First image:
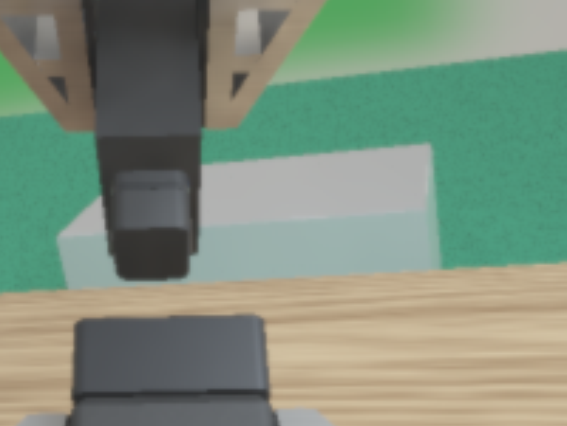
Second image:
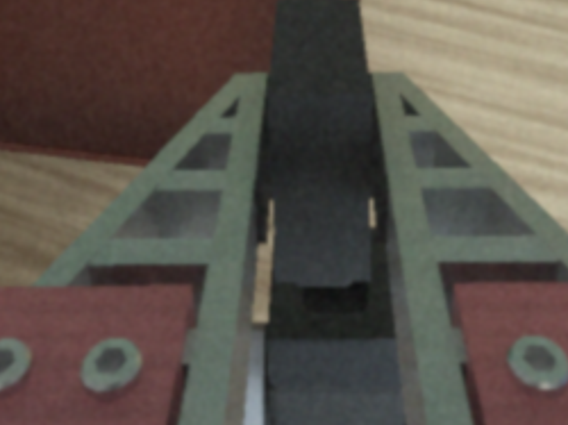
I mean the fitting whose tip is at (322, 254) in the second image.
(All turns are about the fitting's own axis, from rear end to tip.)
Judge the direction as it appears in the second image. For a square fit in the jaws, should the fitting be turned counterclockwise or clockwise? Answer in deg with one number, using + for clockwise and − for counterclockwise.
0
